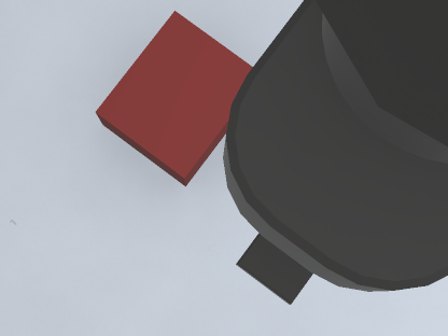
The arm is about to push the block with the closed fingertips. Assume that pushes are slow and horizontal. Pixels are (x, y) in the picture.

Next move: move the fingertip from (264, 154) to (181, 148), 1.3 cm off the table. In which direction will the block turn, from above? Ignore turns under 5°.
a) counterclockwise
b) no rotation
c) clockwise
c
